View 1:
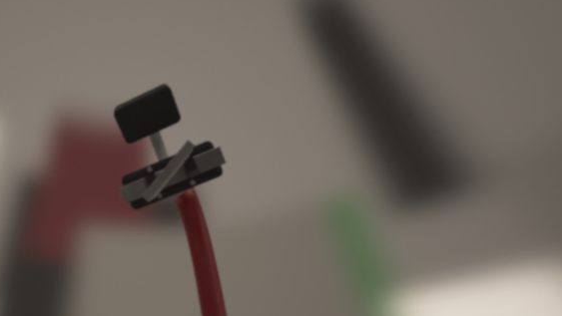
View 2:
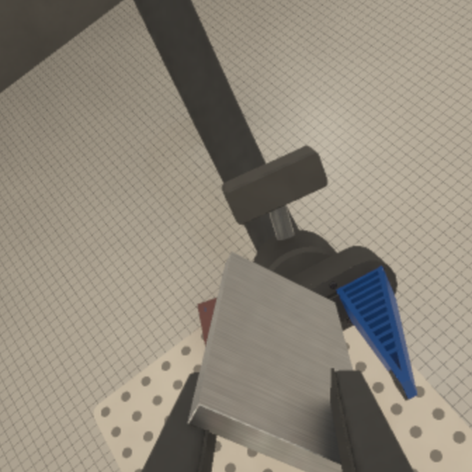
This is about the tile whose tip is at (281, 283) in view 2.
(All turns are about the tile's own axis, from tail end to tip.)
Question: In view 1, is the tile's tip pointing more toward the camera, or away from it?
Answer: Toward
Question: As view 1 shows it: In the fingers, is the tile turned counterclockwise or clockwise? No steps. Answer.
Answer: Counterclockwise
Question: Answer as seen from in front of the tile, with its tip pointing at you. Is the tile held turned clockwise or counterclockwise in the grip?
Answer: Counterclockwise
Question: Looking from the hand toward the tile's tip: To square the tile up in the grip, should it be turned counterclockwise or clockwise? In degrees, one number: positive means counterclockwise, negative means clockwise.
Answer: 29
